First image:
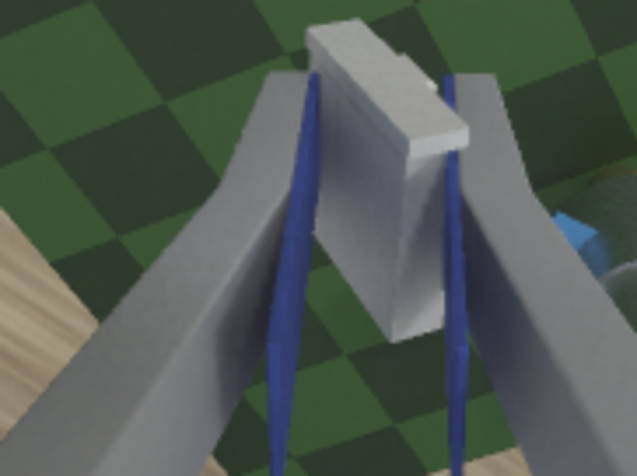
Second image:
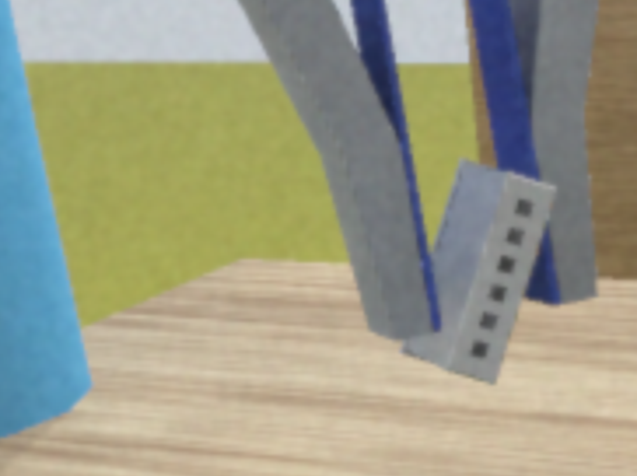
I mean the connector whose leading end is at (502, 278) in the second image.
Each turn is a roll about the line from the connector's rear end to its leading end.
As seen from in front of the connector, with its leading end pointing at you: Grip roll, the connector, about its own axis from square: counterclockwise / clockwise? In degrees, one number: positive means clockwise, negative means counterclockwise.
28

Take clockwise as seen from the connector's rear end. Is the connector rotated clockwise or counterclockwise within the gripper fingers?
Counterclockwise
